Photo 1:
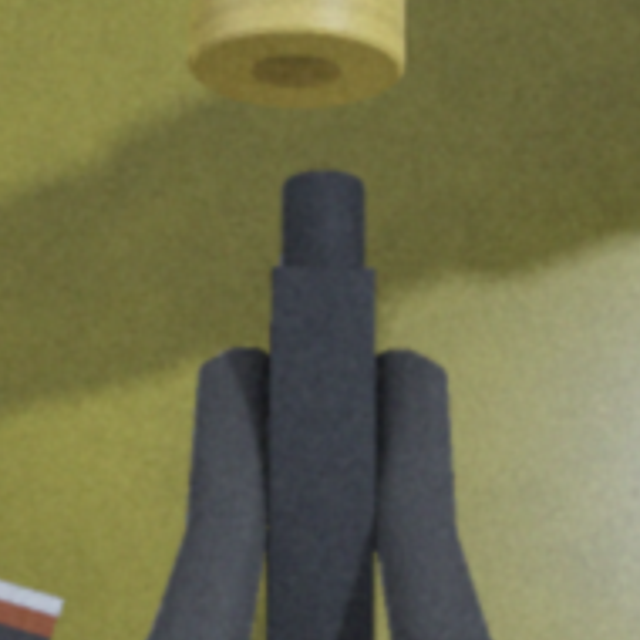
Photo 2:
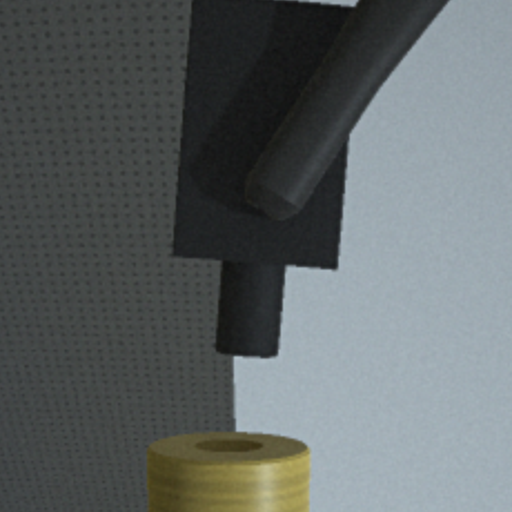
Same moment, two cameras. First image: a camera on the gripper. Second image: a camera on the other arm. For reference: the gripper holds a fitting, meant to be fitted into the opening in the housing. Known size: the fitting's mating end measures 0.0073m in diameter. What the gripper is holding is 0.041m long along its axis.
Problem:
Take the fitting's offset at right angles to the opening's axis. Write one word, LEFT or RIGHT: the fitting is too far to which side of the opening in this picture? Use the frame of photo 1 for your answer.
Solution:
RIGHT

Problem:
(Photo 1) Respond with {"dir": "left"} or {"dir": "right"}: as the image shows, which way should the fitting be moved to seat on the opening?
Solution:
{"dir": "left"}

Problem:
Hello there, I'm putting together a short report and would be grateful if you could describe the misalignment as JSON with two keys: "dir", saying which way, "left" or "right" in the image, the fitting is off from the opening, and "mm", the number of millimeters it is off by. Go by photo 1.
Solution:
{"dir": "right", "mm": 2.6}

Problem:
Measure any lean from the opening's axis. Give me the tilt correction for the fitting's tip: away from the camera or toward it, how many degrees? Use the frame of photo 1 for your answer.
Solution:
Toward the camera, 4°

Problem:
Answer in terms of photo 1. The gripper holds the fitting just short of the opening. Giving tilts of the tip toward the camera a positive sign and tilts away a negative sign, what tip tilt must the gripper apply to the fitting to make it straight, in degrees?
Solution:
+4°

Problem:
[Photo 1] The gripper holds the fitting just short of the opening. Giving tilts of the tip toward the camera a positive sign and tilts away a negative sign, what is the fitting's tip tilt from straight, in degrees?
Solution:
-4°

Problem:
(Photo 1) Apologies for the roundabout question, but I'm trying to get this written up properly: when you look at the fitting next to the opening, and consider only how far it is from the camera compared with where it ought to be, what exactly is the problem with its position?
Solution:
It's too close to the camera

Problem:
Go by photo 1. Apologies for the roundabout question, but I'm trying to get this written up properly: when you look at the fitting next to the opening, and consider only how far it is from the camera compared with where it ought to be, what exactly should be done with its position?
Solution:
Move it farther from the camera

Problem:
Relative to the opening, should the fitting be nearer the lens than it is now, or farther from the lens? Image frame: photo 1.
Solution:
Farther
